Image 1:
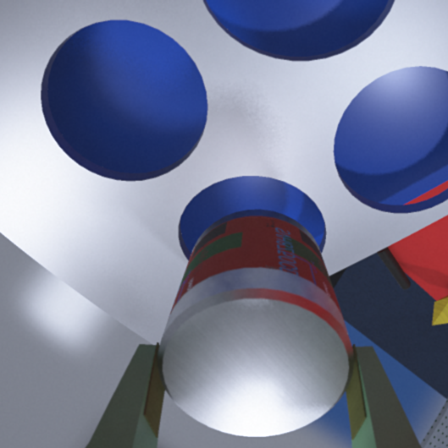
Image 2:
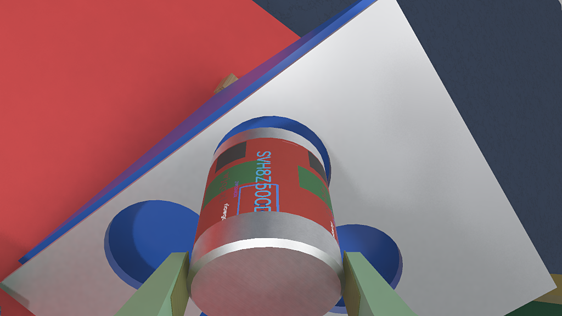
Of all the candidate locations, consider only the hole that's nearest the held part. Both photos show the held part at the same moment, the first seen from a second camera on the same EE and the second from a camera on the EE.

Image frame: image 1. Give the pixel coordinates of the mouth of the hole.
(252, 239)

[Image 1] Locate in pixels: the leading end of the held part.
(256, 271)

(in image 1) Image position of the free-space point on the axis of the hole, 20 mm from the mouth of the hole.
(251, 270)

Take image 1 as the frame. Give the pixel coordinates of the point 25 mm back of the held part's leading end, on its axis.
(256, 300)

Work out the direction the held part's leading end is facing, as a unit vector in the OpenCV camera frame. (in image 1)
[0.02, -0.39, 0.92]

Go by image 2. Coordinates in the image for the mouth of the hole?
(271, 174)

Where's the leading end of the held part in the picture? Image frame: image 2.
(267, 172)

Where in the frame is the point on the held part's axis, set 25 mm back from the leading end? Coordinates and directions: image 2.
(267, 207)

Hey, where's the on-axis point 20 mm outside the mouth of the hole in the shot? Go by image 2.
(271, 189)

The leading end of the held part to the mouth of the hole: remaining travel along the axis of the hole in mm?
14 mm

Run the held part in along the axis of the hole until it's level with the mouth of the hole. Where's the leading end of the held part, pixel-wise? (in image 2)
(267, 163)

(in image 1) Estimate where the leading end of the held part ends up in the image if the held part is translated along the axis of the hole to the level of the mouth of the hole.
(256, 250)

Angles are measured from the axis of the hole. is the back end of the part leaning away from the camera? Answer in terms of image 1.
no

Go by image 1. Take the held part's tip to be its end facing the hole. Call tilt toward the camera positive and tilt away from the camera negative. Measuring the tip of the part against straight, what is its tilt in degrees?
-18°

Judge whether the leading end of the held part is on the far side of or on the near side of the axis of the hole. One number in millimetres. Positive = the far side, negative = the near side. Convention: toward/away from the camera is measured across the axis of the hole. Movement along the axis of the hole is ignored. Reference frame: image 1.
7

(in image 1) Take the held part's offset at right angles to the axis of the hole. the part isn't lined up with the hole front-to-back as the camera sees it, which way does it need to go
forward, toward the camera

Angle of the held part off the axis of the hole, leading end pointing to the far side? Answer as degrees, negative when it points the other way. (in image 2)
-18

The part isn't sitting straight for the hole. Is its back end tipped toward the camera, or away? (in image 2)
Away
